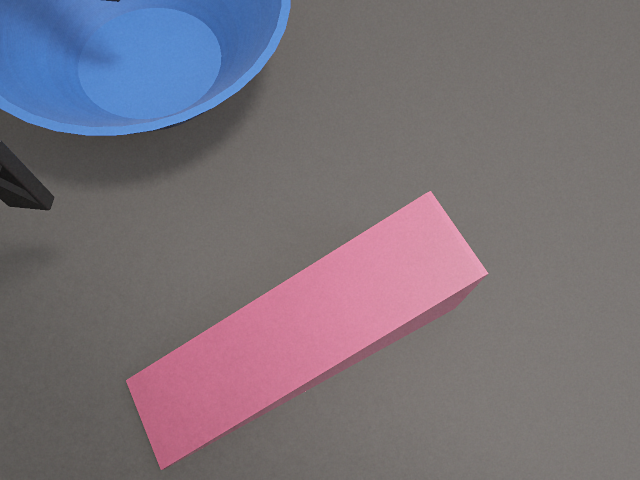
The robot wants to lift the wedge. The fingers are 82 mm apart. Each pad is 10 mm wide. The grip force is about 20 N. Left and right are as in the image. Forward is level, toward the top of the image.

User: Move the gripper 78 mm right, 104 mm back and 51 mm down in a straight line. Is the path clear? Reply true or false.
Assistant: false
